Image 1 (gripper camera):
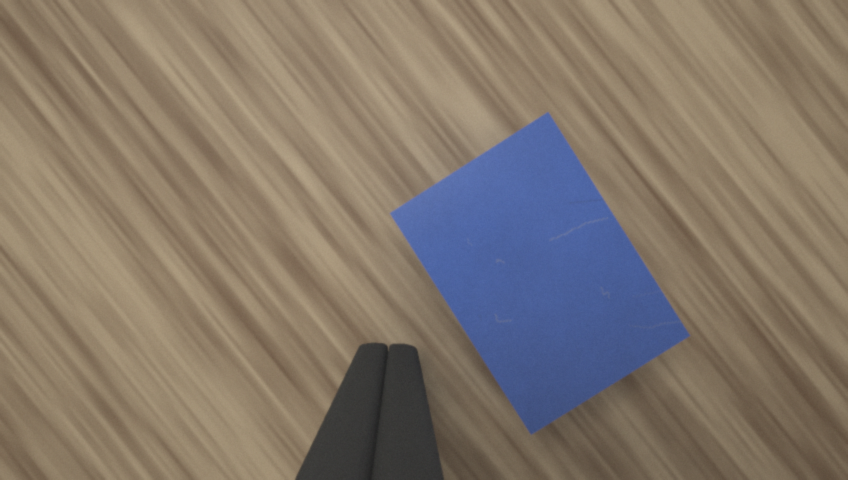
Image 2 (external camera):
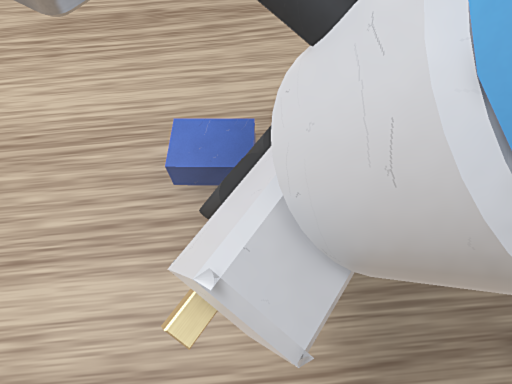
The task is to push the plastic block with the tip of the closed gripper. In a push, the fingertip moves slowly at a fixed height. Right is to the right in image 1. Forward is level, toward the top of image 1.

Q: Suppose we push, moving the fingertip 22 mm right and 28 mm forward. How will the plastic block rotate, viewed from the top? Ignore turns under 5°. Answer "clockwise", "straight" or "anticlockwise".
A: clockwise

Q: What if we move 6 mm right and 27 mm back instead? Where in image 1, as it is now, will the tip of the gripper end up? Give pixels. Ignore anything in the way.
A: [412, 462]

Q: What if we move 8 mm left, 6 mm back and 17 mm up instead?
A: [342, 399]
